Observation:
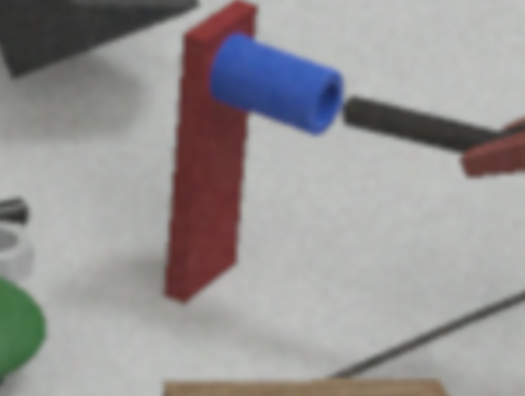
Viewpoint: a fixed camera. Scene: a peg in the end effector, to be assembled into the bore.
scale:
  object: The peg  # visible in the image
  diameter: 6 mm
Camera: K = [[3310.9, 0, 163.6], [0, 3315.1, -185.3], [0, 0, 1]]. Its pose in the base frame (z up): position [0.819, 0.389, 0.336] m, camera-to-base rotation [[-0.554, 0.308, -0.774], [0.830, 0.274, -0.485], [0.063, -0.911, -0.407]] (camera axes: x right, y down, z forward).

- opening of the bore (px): [327, 103]
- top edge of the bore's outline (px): [335, 84]
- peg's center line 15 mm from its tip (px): [423, 128]
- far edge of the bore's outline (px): [336, 107]
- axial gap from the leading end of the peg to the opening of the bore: 3 mm
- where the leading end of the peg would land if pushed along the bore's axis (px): [329, 103]

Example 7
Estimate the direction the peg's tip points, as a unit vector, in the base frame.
[0.18, -0.98, -0.02]

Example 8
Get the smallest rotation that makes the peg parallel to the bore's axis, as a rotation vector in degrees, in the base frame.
[-1, 0, -10]

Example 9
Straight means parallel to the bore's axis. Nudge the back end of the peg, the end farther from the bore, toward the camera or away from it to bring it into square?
Toward the camera

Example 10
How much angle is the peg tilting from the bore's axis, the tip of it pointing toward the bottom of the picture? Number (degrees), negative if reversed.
6
